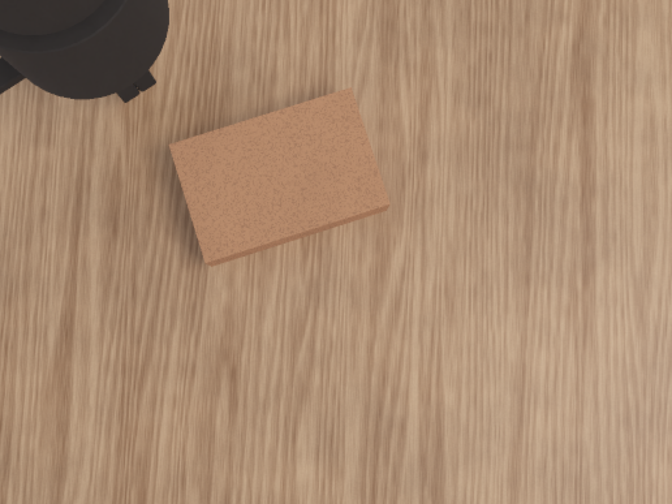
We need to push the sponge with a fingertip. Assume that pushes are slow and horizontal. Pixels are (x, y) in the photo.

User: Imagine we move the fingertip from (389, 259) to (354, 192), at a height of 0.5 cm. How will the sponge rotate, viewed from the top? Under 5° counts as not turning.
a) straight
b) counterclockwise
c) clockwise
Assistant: b
